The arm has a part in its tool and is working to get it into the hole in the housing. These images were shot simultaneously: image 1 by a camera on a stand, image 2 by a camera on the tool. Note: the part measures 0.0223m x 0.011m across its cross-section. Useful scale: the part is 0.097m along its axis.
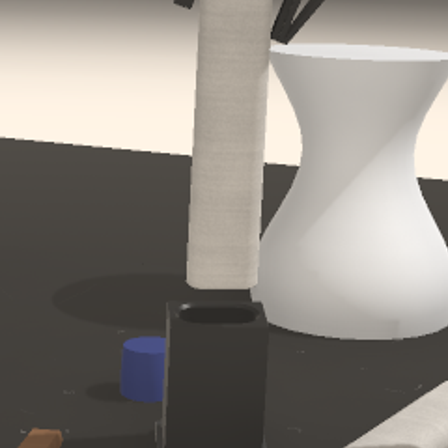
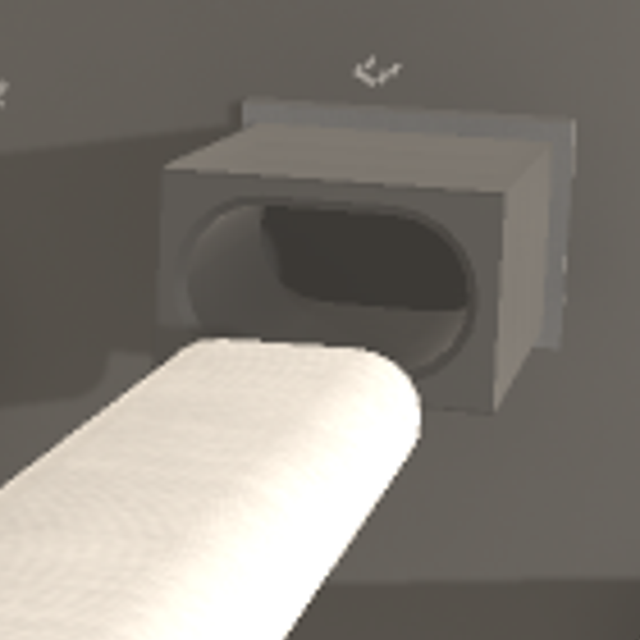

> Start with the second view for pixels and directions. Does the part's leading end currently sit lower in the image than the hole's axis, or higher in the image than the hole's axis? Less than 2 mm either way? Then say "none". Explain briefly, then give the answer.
Leading end at (288, 406), hole at (322, 289)
Gap along the axis ≈ 13.0 mm
Pushed straight in, it lands at (318, 376)
Its miss has a component of 86.3 px down in the image
Scale that way ≈ 11.02 px/mm
Offset = 86.3 / 11.02 = 7.8 mm
=> lower
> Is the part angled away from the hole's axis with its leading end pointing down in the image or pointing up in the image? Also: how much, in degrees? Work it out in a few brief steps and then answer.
Leading end at (288, 406)
50 mm back along its center line: (129, 571)
If it were straight, that would be at (129, 571)
The difference has a component of 0.0 px down in the image
At about 15.19 px/mm, that's 0.0 / 15.19 = 0.0 mm
Its rear end leans asin(0.0 / 50) = 0° that way
=> 0°
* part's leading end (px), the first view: (221, 283)
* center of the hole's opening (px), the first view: (217, 313)
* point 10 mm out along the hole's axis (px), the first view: (219, 283)
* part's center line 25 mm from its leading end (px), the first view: (225, 206)
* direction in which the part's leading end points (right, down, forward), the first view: [-0.05, 0.99, 0.12]
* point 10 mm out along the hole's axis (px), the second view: (299, 309)
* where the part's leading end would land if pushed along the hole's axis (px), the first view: (219, 323)
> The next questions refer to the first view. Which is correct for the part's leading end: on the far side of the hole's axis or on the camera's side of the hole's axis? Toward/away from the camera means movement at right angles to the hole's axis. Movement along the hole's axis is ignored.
camera's side
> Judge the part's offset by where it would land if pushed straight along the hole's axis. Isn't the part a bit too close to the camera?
Yes
